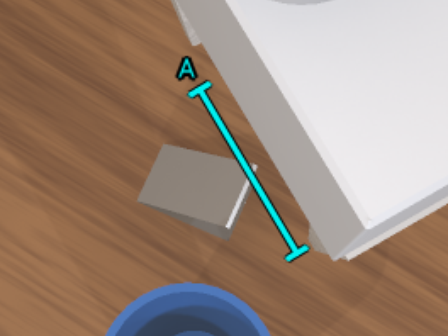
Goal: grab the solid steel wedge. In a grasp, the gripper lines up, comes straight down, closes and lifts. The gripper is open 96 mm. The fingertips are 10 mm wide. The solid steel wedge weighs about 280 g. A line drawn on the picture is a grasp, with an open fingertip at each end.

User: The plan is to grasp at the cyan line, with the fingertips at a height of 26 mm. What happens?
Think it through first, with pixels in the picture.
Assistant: Open fingertips: (199, 89) and (297, 253)
Way in: clear.
The fingers overlap it by 10 mm from their tips.
They meet a corner or a slope.
That's too steep for friction to hold.
Answer: It slips out as the fingers close.
